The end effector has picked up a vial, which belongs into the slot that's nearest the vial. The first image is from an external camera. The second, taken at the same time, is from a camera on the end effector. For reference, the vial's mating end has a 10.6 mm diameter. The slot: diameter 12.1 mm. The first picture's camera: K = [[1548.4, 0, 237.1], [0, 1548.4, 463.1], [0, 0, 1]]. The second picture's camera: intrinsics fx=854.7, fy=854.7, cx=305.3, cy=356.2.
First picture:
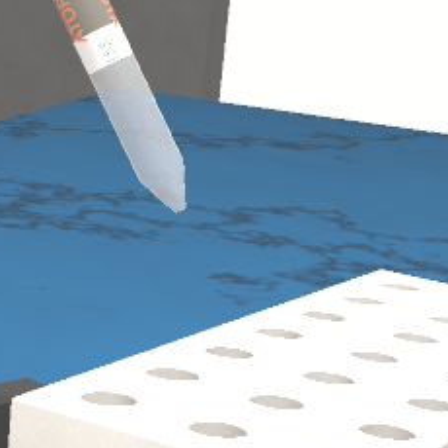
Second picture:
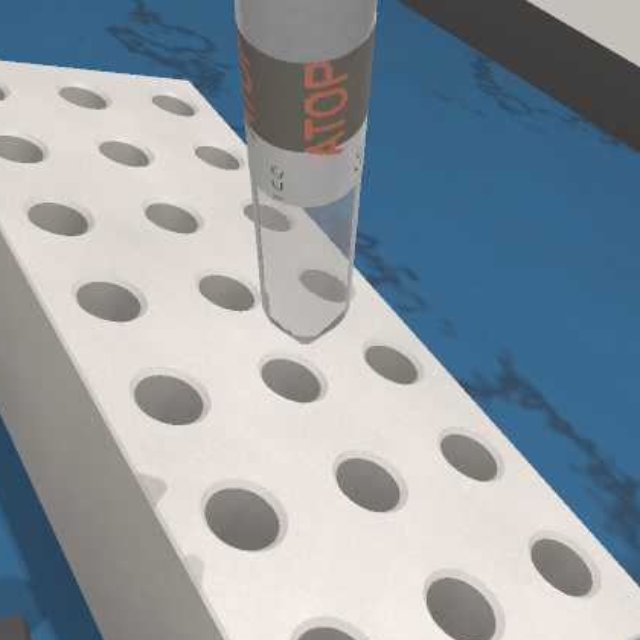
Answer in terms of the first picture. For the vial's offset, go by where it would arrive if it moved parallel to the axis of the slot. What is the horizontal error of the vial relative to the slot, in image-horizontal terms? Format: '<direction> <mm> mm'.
left 2.1 mm
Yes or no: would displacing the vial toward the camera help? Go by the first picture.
Yes
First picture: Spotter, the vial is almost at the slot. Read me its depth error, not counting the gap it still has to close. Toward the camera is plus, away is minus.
-2.9 mm
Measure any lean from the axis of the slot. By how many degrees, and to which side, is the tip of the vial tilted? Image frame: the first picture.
31° to the right
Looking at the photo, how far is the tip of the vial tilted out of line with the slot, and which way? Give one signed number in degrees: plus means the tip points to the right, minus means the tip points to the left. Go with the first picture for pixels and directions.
31°
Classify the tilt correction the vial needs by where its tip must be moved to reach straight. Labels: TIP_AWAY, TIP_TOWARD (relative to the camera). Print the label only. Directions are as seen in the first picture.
TIP_AWAY
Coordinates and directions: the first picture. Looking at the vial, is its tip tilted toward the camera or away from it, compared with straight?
toward
